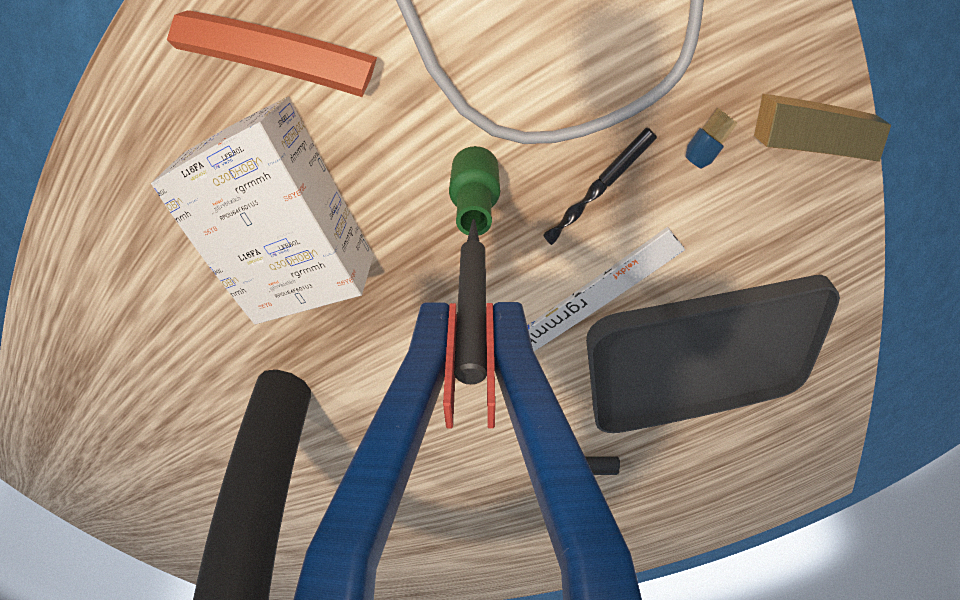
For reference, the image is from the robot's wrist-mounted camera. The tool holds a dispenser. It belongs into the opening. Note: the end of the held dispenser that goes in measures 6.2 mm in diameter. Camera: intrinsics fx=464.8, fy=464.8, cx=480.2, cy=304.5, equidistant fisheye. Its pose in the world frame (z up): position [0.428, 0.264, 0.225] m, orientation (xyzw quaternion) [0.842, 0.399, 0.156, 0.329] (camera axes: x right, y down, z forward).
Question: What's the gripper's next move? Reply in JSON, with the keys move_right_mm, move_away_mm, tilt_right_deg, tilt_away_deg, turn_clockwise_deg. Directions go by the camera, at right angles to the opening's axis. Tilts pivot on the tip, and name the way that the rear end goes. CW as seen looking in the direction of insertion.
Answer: {"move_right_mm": 0.1, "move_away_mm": 1.3, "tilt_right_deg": 0, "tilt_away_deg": 0, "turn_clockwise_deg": 0}
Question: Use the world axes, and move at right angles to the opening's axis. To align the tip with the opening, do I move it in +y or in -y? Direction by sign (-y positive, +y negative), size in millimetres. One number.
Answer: 1
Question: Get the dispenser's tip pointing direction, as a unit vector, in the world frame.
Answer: [0.00, 0.00, -1.00]
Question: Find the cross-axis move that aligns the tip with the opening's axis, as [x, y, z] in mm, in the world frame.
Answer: [1.0, -0.8, 0.0]
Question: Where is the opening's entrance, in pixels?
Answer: (473, 221)
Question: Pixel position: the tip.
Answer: (473, 220)
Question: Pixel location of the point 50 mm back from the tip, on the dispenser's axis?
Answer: (472, 297)
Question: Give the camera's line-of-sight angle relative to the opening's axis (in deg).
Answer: 32 deg
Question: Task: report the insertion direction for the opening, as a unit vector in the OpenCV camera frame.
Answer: [0.00, -0.68, 0.74]
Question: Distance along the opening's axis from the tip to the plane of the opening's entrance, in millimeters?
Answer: 1 mm
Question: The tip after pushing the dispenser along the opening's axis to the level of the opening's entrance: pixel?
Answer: (473, 218)
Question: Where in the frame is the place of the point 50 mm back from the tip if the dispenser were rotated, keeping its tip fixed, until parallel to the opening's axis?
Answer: (472, 297)
